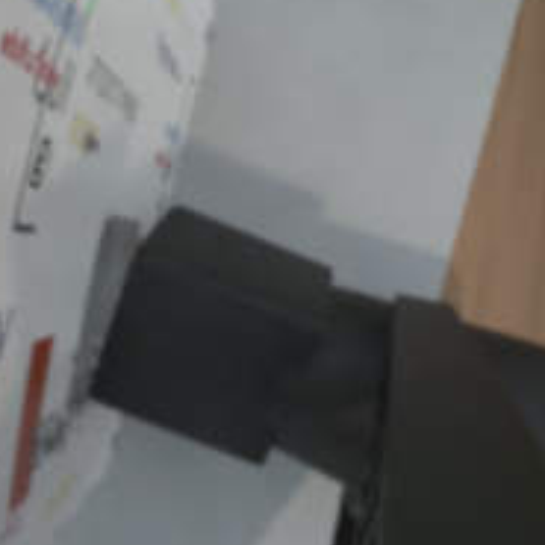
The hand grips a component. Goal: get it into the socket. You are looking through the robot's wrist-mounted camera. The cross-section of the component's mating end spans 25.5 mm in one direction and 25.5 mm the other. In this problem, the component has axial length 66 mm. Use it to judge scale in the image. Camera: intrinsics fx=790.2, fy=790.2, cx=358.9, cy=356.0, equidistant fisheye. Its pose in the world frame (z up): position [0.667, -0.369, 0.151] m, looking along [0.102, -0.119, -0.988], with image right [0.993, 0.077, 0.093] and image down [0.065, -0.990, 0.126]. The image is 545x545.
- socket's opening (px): [106, 309]
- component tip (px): [130, 295]
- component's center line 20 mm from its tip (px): [253, 345]
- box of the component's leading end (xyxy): [85, 203, 173, 399]
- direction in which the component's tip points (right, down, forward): [-0.91, -0.37, -0.19]
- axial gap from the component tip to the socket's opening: 0.003 m
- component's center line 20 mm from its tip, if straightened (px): [259, 325]
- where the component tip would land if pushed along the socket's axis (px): [112, 291]
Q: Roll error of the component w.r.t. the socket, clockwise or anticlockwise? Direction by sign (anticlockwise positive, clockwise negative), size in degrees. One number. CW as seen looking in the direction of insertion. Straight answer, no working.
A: +18.2
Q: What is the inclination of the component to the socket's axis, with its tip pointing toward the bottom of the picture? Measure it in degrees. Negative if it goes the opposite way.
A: -9.1
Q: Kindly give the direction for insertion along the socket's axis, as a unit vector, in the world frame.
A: [-0.99, 0.16, 0.00]
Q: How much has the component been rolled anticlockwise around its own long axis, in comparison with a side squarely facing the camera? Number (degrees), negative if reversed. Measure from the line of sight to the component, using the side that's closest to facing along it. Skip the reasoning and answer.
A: +24.8
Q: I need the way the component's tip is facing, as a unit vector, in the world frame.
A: [-0.95, 0.32, 0.06]
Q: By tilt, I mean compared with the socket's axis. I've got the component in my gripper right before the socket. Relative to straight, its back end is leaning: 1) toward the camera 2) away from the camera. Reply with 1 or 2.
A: 2
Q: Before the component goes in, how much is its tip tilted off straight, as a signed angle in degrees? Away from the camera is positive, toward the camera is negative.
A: -4.2°
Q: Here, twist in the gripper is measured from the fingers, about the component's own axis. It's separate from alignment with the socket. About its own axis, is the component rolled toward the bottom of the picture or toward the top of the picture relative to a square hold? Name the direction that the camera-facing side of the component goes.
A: up
